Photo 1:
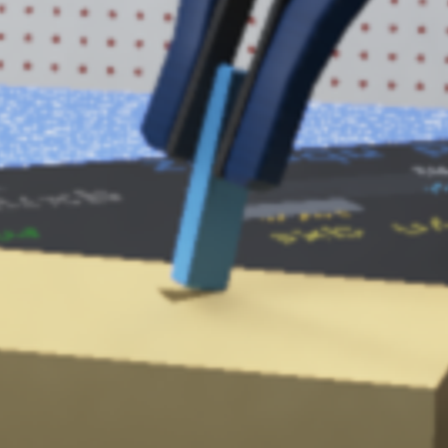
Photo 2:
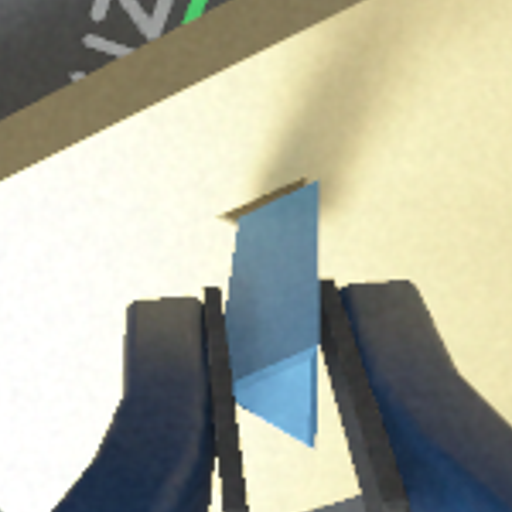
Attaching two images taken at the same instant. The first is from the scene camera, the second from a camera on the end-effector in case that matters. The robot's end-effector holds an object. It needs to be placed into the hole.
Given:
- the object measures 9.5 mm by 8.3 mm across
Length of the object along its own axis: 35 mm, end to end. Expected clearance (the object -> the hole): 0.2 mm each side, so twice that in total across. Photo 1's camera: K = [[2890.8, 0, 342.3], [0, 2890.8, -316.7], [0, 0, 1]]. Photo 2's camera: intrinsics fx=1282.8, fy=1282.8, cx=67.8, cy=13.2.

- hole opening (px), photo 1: [182, 293]
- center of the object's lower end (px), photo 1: [193, 287]
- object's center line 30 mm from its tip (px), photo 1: [234, 97]
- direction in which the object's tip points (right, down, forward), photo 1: [-0.21, 0.97, -0.14]
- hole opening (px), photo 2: [277, 218]
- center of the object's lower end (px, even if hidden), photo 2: [291, 218]
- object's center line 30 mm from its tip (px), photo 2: [283, 369]
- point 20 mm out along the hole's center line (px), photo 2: [268, 354]
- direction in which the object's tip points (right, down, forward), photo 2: [0.19, -0.26, 0.95]
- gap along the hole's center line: 1 mm
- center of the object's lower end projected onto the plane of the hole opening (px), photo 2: [291, 212]
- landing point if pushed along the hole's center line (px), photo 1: [193, 294]

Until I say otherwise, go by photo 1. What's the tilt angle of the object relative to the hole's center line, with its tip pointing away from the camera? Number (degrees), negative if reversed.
-10

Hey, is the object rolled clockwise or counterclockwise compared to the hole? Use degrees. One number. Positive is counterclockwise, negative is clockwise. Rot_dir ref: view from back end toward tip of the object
-2

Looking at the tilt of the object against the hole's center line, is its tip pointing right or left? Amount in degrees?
left, 10°

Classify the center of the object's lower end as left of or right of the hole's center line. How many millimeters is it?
right, 2 mm

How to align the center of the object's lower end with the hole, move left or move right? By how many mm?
left, 2 mm

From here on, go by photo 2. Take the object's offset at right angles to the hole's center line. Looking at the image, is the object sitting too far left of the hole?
No

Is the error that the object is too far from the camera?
No

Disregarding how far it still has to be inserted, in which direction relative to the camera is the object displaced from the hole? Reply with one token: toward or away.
toward
